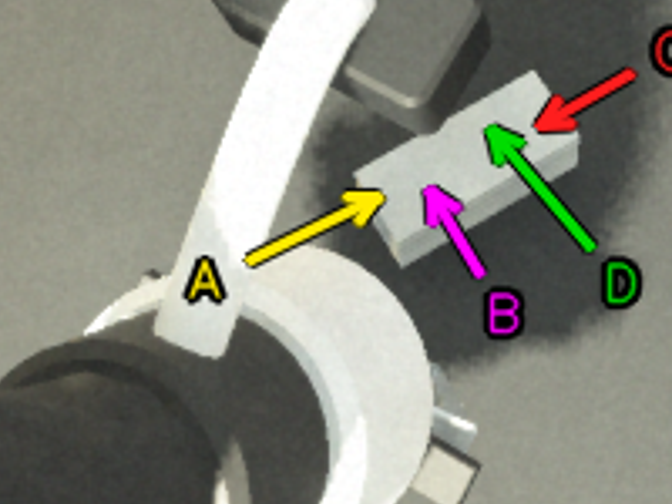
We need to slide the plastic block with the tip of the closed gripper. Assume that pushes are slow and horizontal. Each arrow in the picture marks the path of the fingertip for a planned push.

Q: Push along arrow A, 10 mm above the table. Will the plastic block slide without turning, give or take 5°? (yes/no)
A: yes
